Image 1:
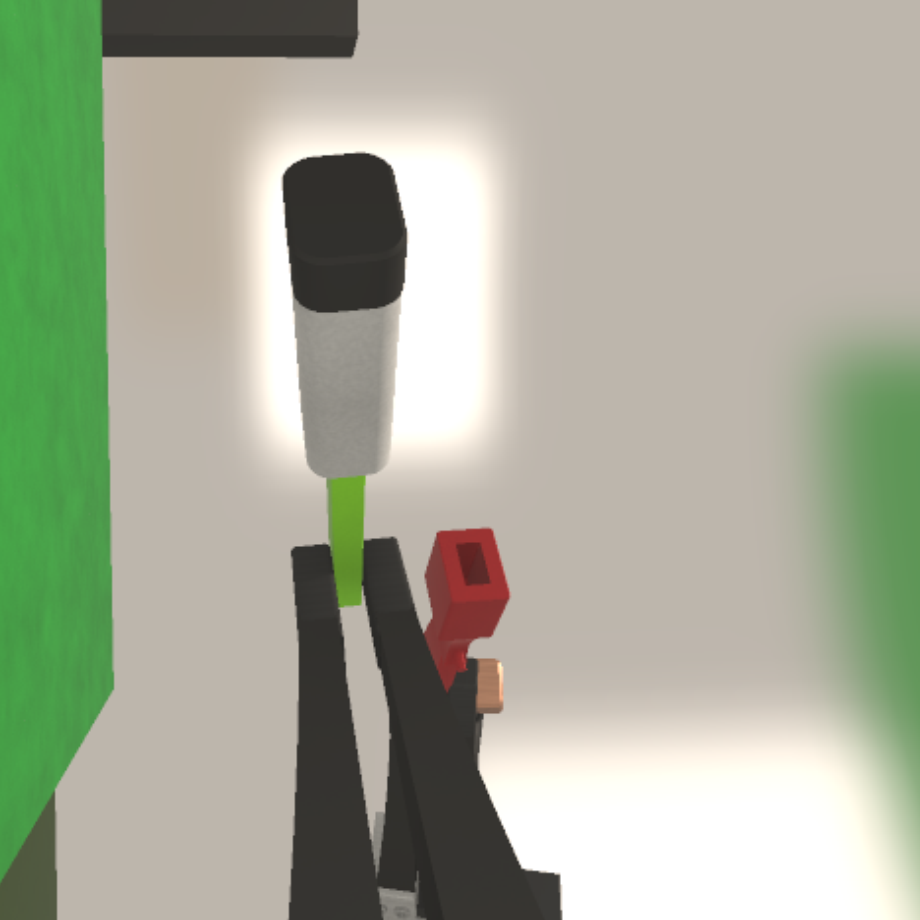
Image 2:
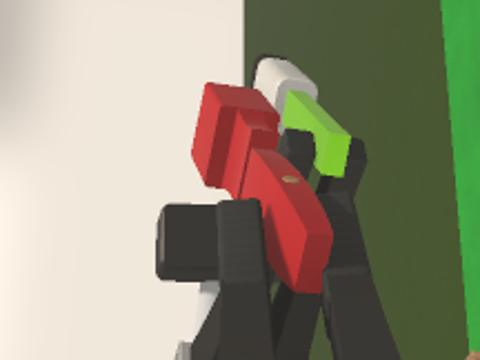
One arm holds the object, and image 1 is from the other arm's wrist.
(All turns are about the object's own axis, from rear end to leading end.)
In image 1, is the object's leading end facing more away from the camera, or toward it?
toward
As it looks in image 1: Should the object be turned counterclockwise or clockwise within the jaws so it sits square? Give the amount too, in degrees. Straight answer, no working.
clockwise, 15.1 degrees
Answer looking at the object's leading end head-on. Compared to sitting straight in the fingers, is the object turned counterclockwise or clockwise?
counterclockwise
